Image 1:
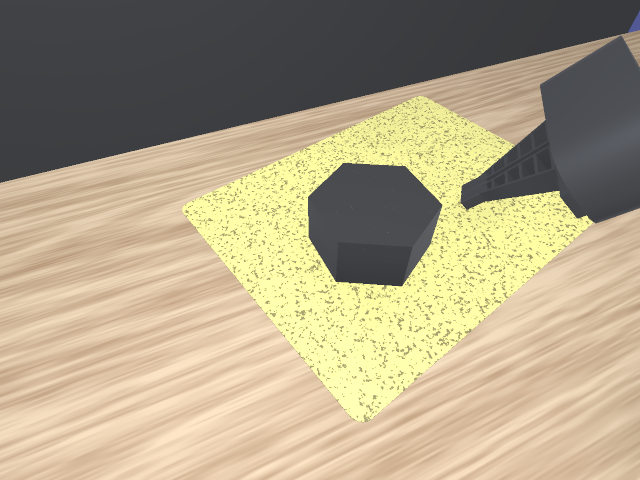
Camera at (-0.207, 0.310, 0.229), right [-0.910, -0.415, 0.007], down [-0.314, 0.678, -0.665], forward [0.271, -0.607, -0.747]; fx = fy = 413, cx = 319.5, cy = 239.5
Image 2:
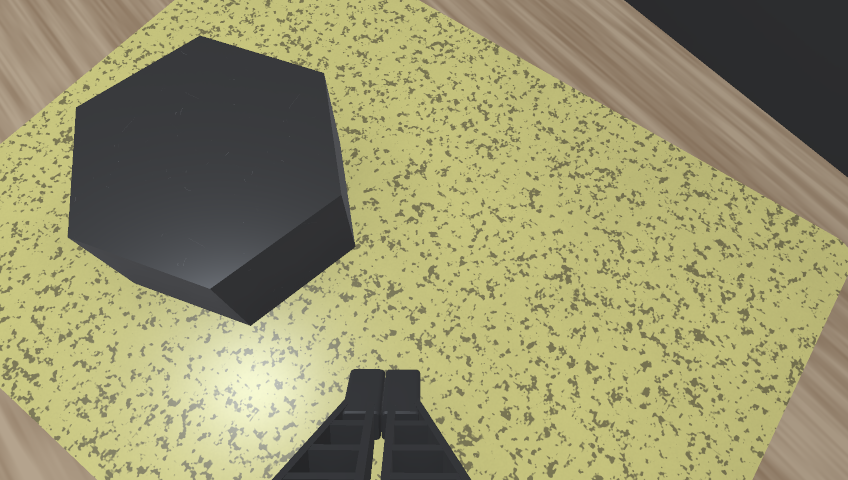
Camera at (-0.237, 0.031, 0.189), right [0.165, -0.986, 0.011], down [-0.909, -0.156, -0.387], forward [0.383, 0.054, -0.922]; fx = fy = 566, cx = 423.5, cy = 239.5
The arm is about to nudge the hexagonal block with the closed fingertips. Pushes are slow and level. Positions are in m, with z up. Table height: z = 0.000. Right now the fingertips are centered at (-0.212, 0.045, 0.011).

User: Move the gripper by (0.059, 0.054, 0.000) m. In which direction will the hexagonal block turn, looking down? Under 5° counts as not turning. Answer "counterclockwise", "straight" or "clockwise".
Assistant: counterclockwise
